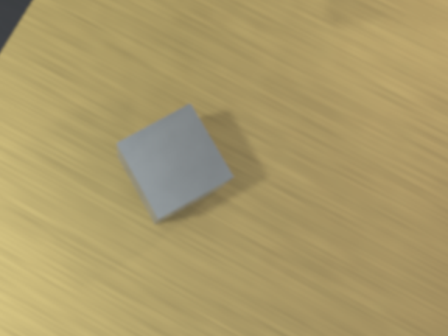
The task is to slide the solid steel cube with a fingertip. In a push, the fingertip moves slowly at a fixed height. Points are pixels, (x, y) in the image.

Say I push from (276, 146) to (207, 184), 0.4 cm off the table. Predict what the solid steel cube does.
It slides, and turns clockwise by about 25° (seen from above).
